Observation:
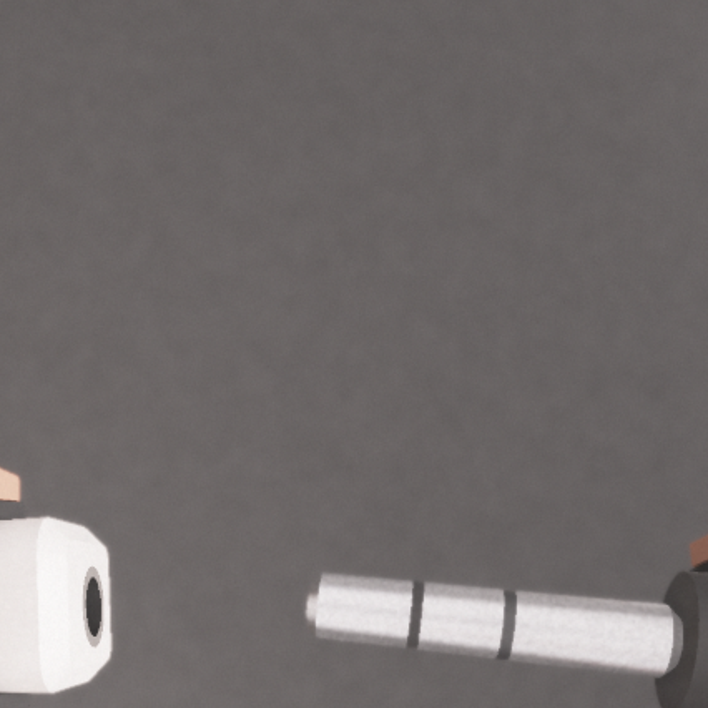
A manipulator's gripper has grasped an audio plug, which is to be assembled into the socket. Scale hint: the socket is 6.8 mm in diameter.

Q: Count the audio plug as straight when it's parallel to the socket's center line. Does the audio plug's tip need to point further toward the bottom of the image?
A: Yes
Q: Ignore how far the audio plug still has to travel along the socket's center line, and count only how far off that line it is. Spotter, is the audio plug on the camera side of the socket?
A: Yes
